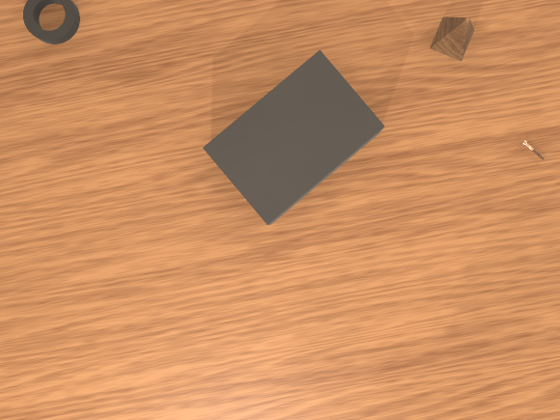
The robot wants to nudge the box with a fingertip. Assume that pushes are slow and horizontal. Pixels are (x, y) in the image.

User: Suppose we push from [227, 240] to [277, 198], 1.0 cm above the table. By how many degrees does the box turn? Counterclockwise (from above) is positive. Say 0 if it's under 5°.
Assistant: 15
